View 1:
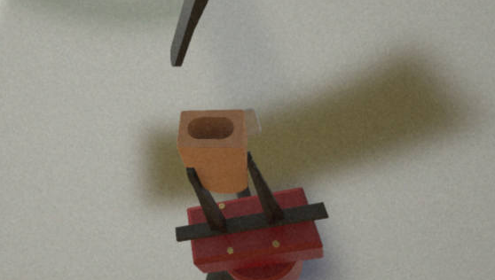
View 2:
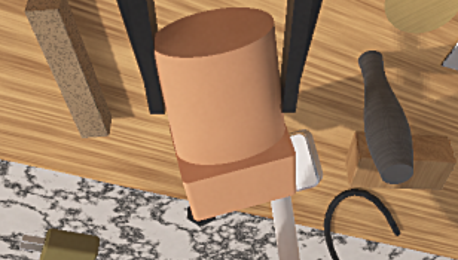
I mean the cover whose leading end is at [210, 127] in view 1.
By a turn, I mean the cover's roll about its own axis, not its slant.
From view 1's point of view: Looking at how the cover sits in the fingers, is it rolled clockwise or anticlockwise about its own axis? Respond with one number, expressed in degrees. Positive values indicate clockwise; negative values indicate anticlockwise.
+12
